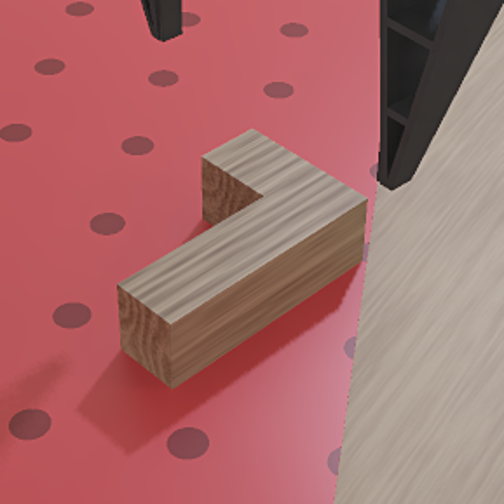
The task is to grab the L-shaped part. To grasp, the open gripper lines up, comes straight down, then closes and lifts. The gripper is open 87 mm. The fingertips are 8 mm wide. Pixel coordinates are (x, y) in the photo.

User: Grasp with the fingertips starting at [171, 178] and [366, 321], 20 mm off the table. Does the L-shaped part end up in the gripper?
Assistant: Yes
